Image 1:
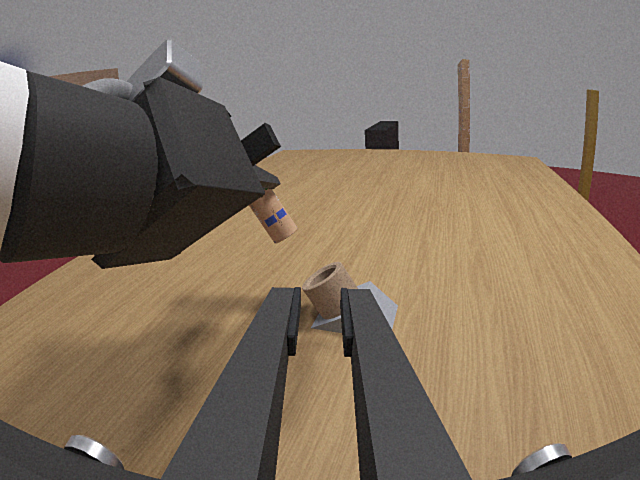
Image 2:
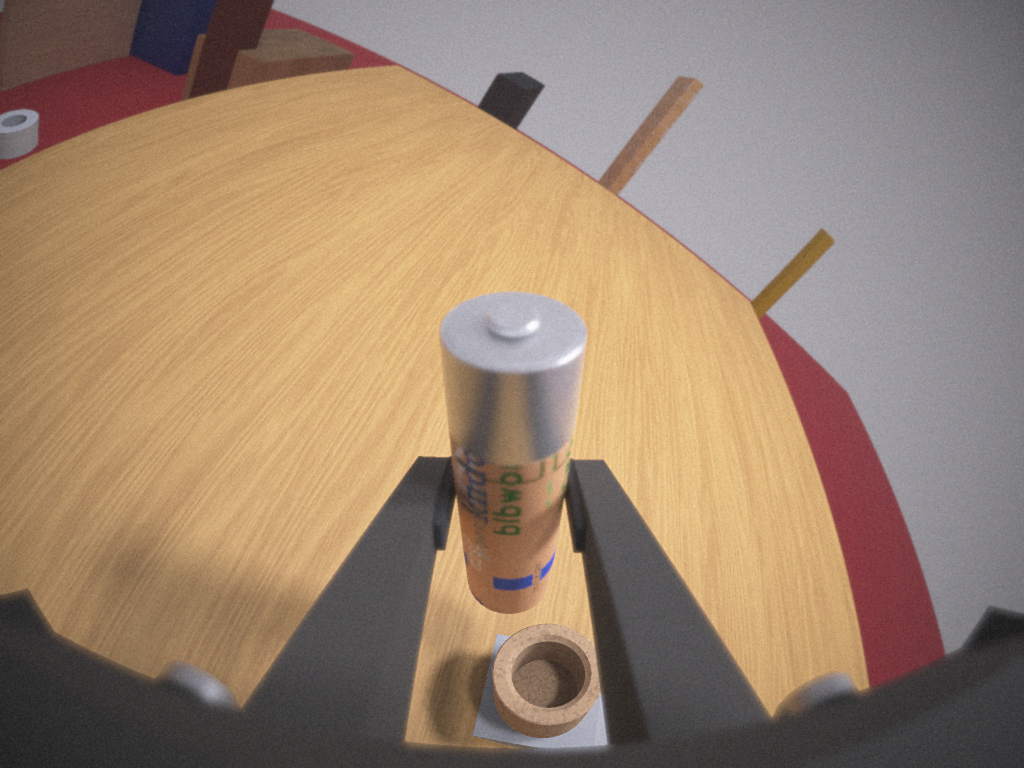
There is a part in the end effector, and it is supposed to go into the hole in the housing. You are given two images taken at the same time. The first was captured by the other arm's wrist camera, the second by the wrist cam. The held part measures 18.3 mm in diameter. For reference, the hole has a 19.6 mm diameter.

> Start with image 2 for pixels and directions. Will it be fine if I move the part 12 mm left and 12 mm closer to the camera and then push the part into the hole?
Not yet. That move goes the wrong way. Shift the part 12 mm right and 12 mm closer to the camera. Then push it straight in.
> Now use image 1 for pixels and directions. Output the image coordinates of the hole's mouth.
(321, 275)
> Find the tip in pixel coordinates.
(286, 236)
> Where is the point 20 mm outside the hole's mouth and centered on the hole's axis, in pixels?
(303, 249)
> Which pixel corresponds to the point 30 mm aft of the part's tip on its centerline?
(260, 198)
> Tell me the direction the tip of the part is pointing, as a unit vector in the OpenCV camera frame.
[0.54, 0.82, 0.19]
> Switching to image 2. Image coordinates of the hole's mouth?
(548, 672)
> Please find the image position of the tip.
(508, 577)
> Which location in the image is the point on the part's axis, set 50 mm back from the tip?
(511, 414)
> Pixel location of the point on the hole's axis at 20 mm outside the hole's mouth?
(555, 648)
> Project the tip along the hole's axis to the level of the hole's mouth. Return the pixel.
(508, 627)
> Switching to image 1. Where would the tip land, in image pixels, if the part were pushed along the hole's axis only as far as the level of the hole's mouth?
(311, 273)
